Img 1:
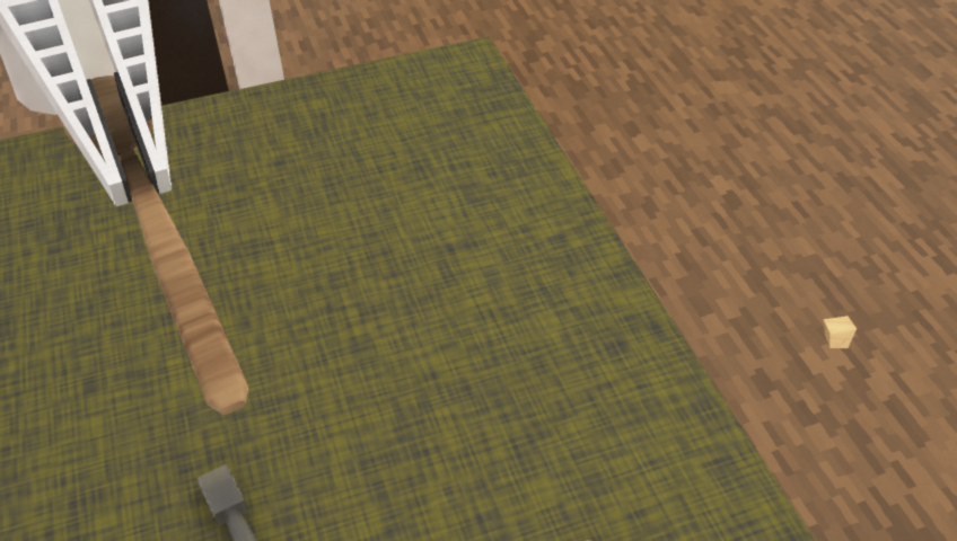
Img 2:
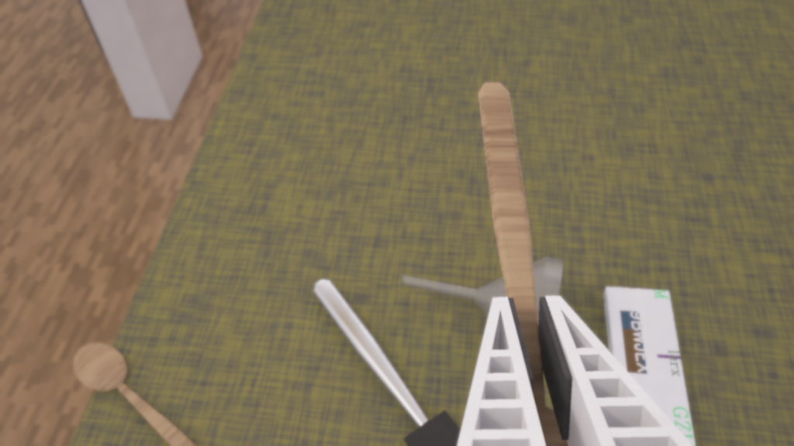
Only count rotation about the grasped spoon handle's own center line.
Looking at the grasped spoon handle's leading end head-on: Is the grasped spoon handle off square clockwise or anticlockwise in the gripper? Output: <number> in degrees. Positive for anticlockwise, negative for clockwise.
4

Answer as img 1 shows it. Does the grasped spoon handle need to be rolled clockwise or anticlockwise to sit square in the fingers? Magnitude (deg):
clockwise, 4°
